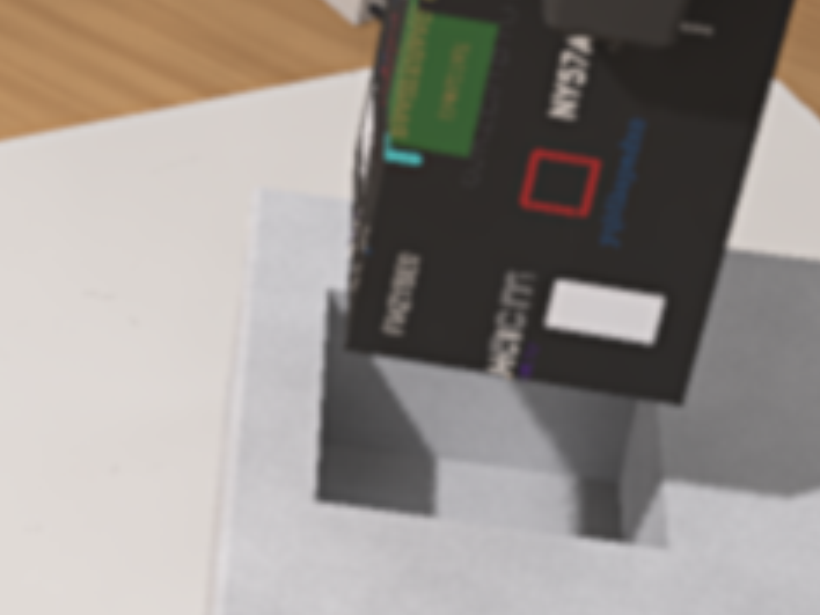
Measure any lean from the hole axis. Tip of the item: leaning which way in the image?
Left
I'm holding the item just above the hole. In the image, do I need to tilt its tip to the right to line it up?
Yes
